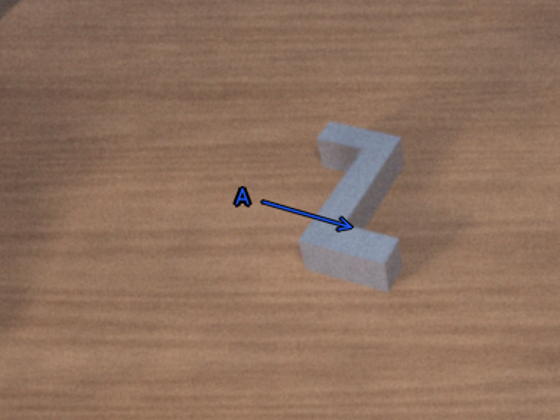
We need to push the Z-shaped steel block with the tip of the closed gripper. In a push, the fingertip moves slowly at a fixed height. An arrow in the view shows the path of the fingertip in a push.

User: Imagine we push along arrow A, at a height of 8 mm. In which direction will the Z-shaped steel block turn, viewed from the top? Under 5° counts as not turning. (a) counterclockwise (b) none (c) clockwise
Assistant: a
